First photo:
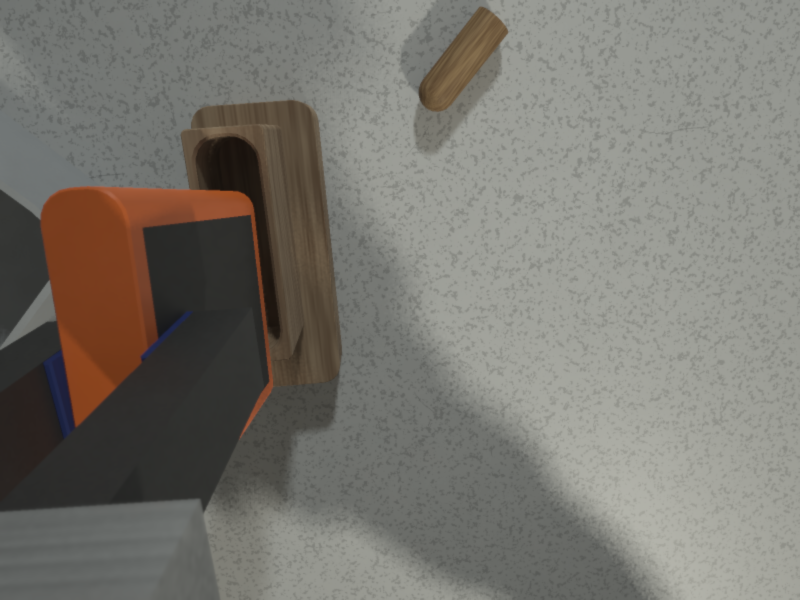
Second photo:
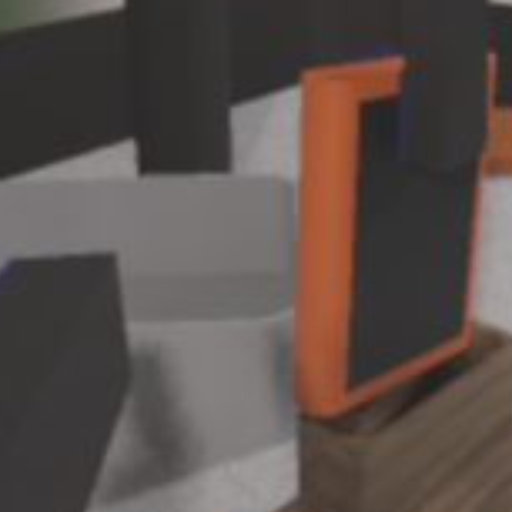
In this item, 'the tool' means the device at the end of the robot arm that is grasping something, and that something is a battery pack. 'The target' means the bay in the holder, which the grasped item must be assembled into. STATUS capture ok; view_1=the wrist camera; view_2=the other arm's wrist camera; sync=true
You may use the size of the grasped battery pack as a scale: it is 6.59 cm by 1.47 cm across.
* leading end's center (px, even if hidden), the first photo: x=240, y=299
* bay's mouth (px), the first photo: x=239, y=251
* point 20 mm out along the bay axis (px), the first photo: x=223, y=264
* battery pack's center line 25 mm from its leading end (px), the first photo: x=216, y=314
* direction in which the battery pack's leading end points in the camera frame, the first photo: [0.00, -0.17, 0.99]
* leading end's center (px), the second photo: x=386, y=370
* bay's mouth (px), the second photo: x=415, y=373
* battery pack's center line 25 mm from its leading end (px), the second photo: x=391, y=287
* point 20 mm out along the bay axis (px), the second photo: x=417, y=313
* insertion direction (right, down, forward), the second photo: [0.03, 0.90, 0.43]
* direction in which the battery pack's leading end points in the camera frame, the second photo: [-0.02, 0.94, 0.34]
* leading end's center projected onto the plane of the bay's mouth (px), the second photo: x=385, y=393
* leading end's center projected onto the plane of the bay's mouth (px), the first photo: x=245, y=292
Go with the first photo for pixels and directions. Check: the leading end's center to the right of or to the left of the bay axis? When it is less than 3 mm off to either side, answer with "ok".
ok
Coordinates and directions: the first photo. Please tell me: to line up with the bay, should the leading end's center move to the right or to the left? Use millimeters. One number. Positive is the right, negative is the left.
-1.2
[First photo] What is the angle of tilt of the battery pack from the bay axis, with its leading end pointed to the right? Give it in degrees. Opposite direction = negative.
2
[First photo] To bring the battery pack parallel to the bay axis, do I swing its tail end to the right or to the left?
right
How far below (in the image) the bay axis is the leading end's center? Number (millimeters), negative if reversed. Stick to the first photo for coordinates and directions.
13.6
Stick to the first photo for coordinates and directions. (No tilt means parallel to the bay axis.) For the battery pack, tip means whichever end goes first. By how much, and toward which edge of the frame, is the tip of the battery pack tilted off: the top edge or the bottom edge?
6° toward the bottom edge
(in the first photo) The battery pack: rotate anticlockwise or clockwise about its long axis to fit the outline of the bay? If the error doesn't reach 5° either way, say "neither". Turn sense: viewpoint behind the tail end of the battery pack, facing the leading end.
neither
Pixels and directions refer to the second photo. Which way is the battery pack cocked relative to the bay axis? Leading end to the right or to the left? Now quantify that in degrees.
2° left
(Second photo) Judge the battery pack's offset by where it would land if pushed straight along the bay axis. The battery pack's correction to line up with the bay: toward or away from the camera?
Away
